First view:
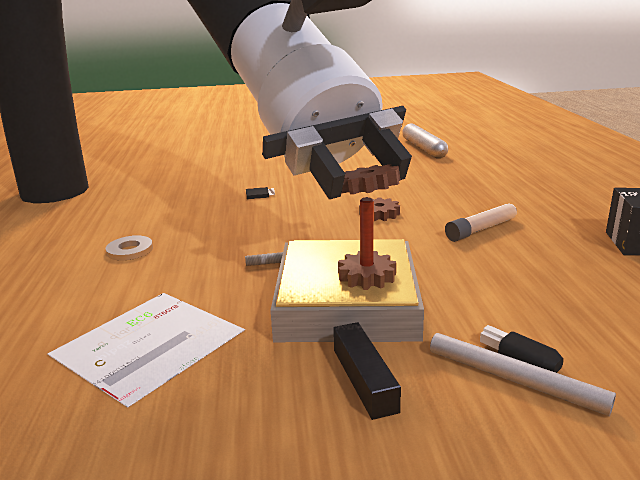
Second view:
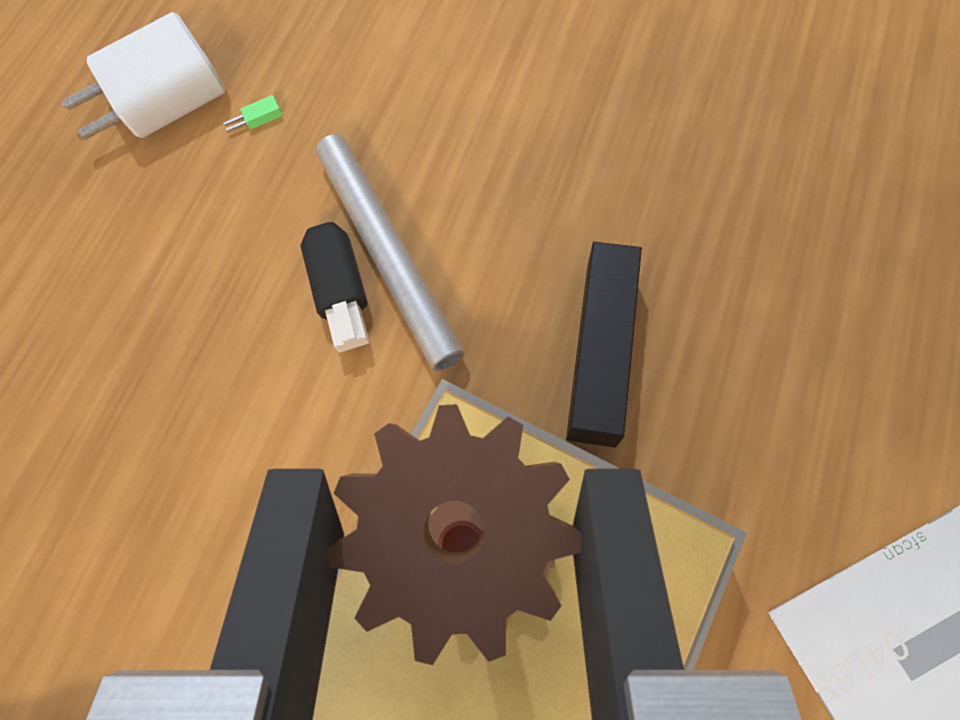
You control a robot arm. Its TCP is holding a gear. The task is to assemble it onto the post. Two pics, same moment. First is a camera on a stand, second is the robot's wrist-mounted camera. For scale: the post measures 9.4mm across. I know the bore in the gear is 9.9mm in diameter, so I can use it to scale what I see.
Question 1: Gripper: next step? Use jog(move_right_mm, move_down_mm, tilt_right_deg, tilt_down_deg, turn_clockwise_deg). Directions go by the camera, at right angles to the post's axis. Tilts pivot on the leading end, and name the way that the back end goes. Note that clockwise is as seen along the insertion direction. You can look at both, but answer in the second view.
jog(0.0, 3.4, -4, -11, 0)
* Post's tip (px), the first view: (366, 199)
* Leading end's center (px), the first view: (369, 186)
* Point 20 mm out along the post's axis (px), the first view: (366, 170)
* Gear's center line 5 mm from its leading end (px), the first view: (368, 178)
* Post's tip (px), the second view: (461, 545)
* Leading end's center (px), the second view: (456, 523)
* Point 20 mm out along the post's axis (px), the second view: (449, 541)
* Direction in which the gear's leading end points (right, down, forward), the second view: [0.00, 0.13, 0.99]
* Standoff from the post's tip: 10.4 mm
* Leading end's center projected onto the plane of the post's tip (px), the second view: (461, 527)
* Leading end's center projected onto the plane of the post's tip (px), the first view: (369, 200)
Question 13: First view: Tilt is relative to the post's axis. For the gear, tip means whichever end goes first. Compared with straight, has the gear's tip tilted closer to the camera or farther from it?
Closer to the camera.
